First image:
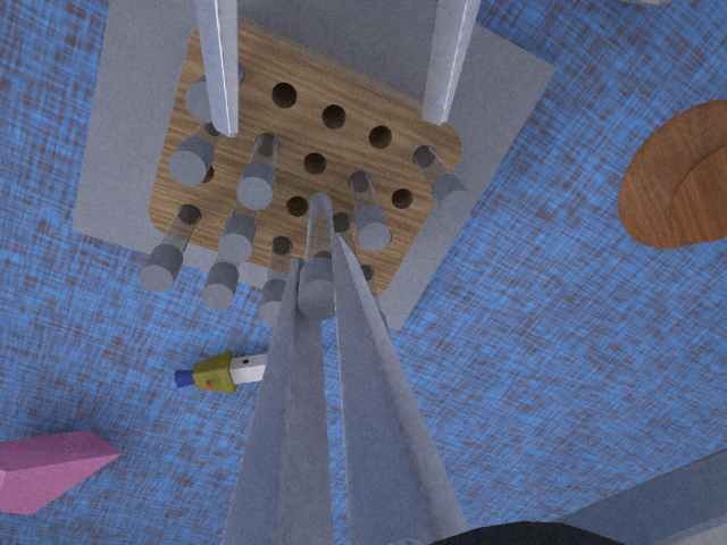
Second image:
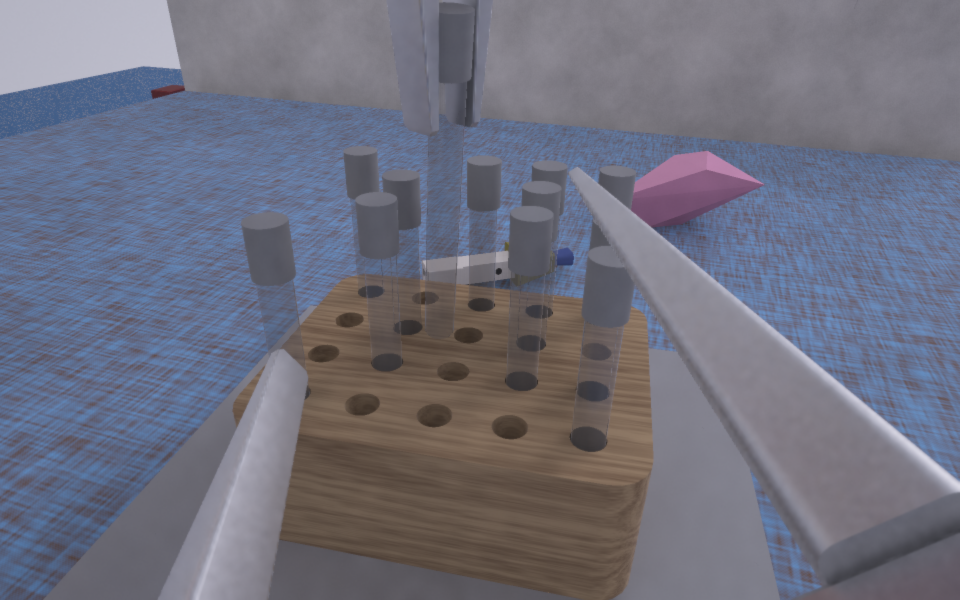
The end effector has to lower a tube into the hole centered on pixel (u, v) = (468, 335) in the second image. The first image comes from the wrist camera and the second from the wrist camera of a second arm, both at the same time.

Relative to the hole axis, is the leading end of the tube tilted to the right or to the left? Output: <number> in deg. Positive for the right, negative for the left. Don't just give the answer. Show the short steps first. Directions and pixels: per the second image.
Leading end at [439, 330]
50 mm back along its center line: [444, 185]
If it were straight, that would be at [436, 174]
The difference has a component of 8.2 px to the right
At about 3.76 px/mm, that's 8.2 / 3.76 = 2.2 mm
Its rear end leans asin(2.2 / 50) = 3° that way, so its leading end points to the left
Answer: -3
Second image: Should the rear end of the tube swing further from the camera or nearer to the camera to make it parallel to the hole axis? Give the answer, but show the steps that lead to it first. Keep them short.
If it were straight, the tube would be seen about 58° from end-on
It's seen about 50° from end-on
Its rear end leans 58 - 50 = 8° nearer to the camera, so its leading end points further from the camera
Answer: Further
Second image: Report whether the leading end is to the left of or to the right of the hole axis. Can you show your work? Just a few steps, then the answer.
Leading end at [439, 330], hole at [468, 335]
Gap along the axis ≈ 5.4 mm
Pushed straight in, it lands at [439, 345]
Its miss has a component of 29.0 px to the left
Scale that way ≈ 3.13 px/mm
Offset = 29.0 / 3.13 = 9.3 mm
Answer: Left
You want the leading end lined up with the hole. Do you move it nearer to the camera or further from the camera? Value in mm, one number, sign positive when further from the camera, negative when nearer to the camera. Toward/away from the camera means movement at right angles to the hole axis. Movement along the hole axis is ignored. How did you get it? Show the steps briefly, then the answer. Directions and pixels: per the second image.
The second image: leading end at [439, 330], hole at [468, 335]
The first image: leading end at [320, 201], hole at [297, 206]
Let g be the gap along the axis, d the offset away from the second image's camera, and s the offset to the right in the second image
s ≈ -9.2 mm
In the second image it looks 1.3 mm out along the axis: 0.84 g + 0.54 d + 0.01 s = 1.3
In the first image it looks -2.6 mm out along the axis: 0.4 g + 0.92 d - 0.06 s = -2.6
Solving: g = 5.4 mm, d = -5.8 mm
Answer: 5.8
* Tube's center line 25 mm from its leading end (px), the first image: [320, 219]
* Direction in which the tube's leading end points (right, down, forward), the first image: [-0.08, -0.39, 0.92]
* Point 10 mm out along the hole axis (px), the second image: [468, 308]
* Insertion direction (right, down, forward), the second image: [-0.02, 0.87, 0.49]
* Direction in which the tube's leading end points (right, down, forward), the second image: [-0.07, 0.79, 0.61]
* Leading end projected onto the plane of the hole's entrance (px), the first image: [320, 196]
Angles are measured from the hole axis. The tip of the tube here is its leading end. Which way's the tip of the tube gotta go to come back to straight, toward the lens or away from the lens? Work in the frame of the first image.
Toward
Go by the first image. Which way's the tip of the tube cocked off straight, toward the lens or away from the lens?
Away
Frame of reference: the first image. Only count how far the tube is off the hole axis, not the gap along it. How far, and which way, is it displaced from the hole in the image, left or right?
9.9 mm right
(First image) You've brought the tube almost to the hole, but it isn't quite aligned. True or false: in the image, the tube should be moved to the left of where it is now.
True
